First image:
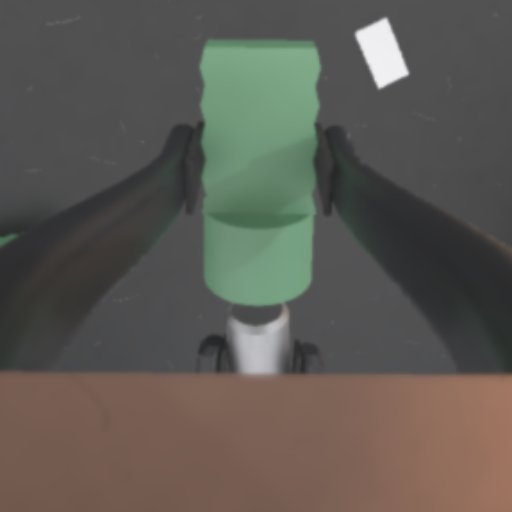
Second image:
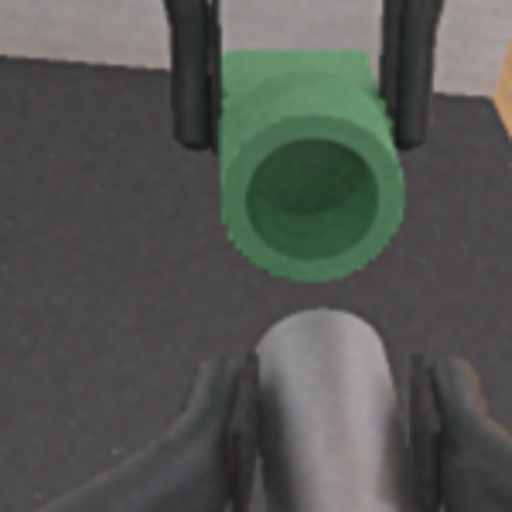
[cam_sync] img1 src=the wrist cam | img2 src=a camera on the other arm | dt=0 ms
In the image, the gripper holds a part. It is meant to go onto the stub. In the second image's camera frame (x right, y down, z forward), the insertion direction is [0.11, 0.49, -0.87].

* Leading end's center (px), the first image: [257, 276]
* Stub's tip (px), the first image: [257, 309]
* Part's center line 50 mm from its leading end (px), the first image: [260, 57]
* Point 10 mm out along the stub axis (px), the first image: [255, 274]
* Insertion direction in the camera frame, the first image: [0.03, 0.95, 0.31]
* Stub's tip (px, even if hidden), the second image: [317, 359]
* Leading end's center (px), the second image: [312, 200]
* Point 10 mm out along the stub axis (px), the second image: [310, 314]
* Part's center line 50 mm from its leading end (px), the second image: [295, 79]
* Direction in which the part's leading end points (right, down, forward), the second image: [0.07, 0.43, -0.90]
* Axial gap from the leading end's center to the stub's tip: 17.9 mm
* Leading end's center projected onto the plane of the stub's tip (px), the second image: [327, 270]
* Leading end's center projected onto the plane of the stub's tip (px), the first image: [260, 342]

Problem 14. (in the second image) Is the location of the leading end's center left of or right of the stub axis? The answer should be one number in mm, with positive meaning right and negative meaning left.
+3.1

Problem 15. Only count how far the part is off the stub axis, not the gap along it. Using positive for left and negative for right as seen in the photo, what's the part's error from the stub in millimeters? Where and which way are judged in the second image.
-3.1 mm

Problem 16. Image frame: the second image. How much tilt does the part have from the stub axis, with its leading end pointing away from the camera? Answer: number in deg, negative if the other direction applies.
-4

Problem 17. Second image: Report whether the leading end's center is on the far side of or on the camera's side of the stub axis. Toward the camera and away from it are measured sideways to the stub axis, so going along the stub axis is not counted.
Camera's side

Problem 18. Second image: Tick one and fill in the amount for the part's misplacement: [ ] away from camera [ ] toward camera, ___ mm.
Toward camera, 11.9 mm
